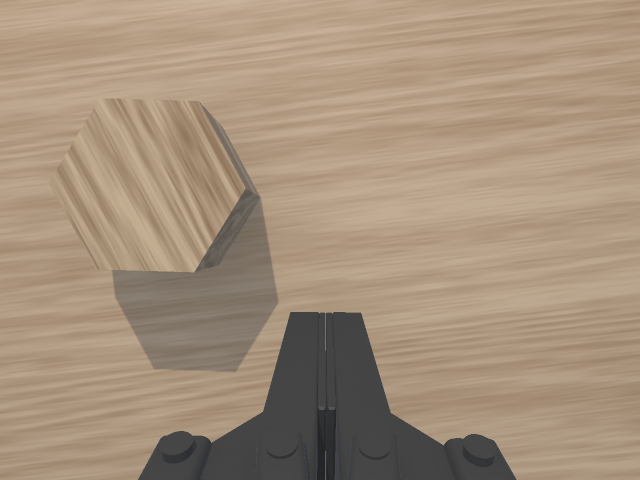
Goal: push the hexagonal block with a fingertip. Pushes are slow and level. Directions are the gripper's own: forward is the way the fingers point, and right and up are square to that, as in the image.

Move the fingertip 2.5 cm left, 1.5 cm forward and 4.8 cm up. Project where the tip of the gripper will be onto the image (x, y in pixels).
[230, 153]

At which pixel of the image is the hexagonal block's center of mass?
[166, 190]

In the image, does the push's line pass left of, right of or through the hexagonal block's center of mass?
Right of it

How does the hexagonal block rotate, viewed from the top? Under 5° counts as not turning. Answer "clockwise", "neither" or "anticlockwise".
anticlockwise
